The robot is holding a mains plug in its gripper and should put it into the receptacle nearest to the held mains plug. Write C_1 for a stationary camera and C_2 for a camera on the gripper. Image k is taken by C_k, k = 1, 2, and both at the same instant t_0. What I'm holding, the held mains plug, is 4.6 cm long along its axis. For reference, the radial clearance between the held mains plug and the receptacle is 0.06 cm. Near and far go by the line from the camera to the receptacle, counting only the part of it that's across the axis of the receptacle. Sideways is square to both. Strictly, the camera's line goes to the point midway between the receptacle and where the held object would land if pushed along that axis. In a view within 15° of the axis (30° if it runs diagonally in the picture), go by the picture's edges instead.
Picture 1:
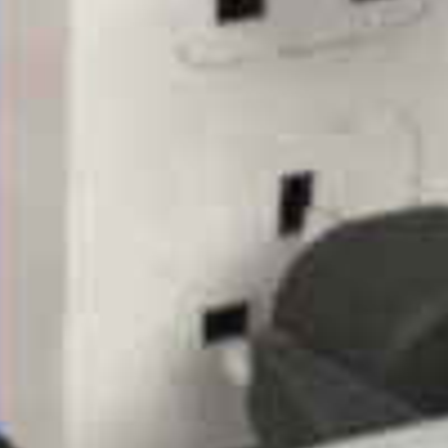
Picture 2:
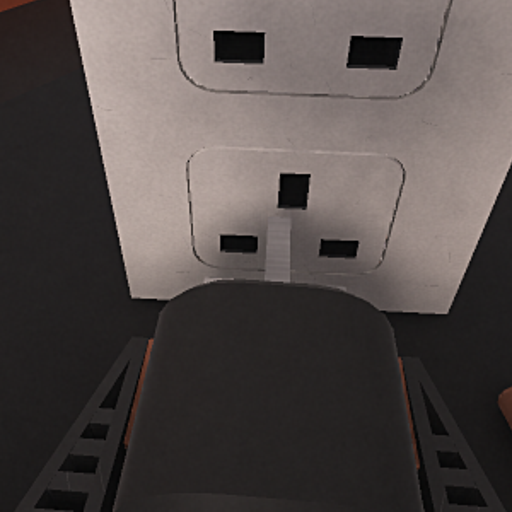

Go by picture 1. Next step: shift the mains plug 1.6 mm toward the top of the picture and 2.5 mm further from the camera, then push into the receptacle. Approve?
Yes. It's already straight, so go ahead.
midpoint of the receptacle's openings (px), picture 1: (292, 250)
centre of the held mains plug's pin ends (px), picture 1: (312, 278)
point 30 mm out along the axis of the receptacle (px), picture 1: (405, 331)
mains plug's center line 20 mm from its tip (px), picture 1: (386, 333)
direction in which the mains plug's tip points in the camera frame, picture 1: [-0.41, -0.43, 0.81]
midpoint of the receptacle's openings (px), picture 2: (291, 217)
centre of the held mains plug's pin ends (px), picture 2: (276, 256)
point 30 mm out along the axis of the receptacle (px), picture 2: (293, 359)
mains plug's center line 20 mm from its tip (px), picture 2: (272, 358)
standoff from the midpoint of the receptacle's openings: 10.3 mm
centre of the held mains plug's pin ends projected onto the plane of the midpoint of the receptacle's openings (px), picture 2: (277, 215)
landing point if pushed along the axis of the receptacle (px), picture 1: (275, 252)

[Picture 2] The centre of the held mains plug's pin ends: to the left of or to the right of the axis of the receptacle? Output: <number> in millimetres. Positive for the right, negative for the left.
-2.9
